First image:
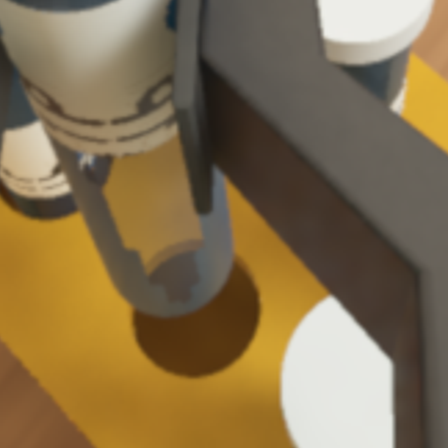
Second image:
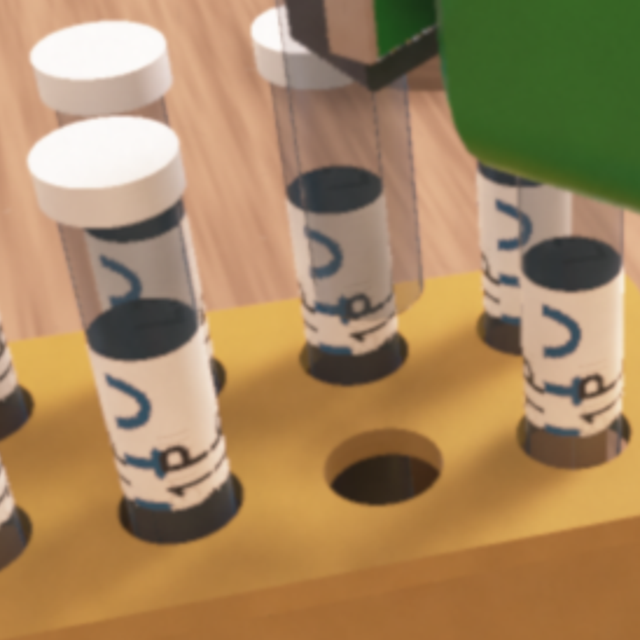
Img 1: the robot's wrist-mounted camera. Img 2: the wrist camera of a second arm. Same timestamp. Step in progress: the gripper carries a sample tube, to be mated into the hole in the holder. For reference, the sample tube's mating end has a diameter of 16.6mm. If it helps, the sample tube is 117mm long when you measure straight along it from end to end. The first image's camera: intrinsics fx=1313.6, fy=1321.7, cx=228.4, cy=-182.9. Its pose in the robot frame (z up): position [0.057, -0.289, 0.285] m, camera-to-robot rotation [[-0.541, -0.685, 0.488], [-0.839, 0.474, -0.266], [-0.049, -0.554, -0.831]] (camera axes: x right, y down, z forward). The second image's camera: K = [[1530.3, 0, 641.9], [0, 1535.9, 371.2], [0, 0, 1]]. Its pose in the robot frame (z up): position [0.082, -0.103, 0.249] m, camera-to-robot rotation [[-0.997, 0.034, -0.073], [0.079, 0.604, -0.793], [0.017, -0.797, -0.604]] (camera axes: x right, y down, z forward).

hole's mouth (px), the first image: (194, 306)
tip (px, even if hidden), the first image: (169, 251)
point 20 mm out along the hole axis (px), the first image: (184, 271)
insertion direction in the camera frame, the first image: [0.05, 0.55, 0.83]
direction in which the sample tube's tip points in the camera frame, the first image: [0.04, 0.56, 0.83]
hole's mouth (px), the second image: (383, 466)
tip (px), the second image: (370, 293)
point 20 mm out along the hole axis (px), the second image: (373, 371)
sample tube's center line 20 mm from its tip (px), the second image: (357, 180)
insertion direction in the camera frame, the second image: [-0.02, 0.80, 0.60]
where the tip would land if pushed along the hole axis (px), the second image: (389, 471)
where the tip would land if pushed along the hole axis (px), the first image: (190, 318)
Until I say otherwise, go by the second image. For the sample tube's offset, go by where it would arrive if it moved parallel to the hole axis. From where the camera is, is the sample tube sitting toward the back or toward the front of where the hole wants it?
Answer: front
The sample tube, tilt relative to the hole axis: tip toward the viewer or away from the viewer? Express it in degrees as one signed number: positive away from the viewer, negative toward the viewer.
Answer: 0
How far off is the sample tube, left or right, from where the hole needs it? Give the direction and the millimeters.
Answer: 0.9 mm right
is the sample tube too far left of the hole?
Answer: no
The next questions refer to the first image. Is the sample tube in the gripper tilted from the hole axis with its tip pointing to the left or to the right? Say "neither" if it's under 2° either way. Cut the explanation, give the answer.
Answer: neither
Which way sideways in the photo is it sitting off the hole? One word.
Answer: left
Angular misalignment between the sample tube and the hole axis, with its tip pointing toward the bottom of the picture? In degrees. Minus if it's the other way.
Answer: 0
